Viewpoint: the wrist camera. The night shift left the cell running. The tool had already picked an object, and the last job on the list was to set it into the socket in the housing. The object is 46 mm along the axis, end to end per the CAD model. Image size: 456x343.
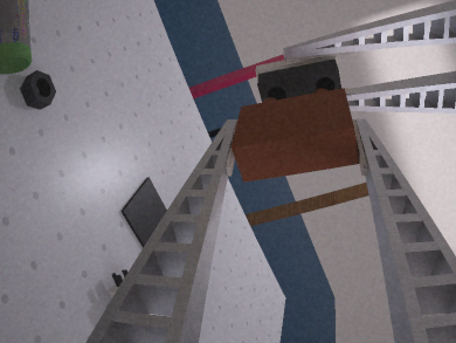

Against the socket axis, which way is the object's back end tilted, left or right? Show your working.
Leading end at x=296, y=100
30 mm back along its center line: x=296, y=134
If it were straight, that would be at x=298, y=133
The difference has a component of 2.5 px left
At about 2.42 px/mm, that's 2.5 / 2.42 = 1.0 mm
Its back end leans asin(1.0 / 30) = 2° that way, so its leading end points right
Final answer: Left

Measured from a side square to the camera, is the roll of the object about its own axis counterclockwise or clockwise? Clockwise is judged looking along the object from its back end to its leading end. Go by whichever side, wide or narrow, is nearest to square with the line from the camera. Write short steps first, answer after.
Across its leading end, its midline runs from x=262, y=106 to x=330, y=94
Square to the camera, that would run from x=261, y=100 to x=330, y=100
So it's rolled about 11° counterclockwise
Final answer: Counterclockwise

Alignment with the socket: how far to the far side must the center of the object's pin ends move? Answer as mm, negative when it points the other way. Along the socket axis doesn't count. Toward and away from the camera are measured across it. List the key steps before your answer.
Leading end at x=296, y=100, socket at x=300, y=91
Gap along the axis ≈ 8.1 mm
Pushed straight in, it lands at x=295, y=93
Its miss has a component of 1.5 px to the far side
Scale that way ≈ 1.81 px/mm
Offset = 1.5 / 1.81 = 0.8 mm
Final answer: -0.8

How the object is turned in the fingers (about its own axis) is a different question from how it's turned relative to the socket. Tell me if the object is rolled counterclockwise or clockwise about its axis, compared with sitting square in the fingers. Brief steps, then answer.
Across its leading end, its midline runs from x=262, y=106 to x=330, y=94
Square in the fingers, that would run from x=261, y=100 to x=330, y=100
So it's rolled about 11° counterclockwise
Final answer: Counterclockwise

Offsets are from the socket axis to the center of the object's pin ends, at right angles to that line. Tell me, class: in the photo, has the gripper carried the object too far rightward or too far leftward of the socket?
It has carried it too far leftward.

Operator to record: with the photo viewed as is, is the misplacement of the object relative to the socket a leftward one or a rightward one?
Leftward
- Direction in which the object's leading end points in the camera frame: [0.01, -0.53, 0.85]
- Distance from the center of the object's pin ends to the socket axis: 2.9 mm
